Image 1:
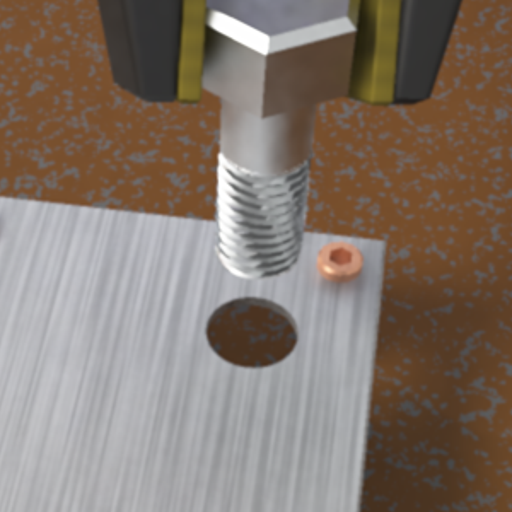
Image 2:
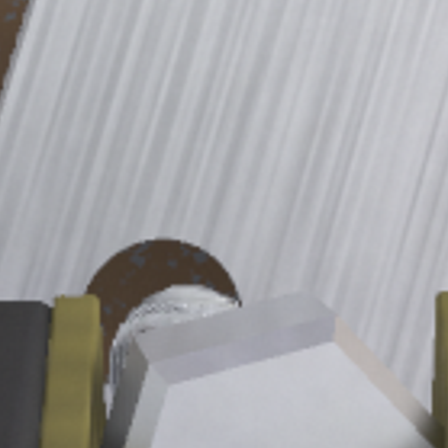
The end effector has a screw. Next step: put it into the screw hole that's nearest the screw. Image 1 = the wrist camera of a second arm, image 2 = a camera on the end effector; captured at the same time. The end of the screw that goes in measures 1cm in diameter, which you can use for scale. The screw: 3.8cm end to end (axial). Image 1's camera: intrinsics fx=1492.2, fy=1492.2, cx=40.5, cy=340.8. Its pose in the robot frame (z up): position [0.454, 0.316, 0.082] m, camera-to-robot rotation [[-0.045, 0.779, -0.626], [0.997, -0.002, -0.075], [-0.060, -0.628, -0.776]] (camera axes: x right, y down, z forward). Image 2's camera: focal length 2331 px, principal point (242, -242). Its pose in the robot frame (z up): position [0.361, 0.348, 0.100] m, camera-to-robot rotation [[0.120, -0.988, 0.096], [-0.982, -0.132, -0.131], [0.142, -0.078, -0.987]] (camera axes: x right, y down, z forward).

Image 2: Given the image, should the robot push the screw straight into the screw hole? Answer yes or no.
Yes. It's lined up and straight, so slide it straight in.
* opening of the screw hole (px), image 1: (251, 331)
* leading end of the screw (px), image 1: (257, 250)
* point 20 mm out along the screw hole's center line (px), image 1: (260, 218)
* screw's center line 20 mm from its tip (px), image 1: (267, 120)
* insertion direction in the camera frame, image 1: [0.06, 0.63, 0.78]
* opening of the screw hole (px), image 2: (161, 321)
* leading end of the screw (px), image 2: (186, 364)
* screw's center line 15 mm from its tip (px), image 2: (219, 411)
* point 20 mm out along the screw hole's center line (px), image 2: (197, 375)
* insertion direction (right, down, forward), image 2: [-0.14, 0.08, 0.99]
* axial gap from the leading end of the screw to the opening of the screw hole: 14 mm
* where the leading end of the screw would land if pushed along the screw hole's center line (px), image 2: (161, 326)
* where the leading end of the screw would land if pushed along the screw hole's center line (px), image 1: (251, 330)

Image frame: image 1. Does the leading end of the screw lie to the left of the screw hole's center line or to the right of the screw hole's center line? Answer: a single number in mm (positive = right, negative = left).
0

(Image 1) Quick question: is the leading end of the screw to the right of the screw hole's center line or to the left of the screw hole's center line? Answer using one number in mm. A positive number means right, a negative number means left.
0
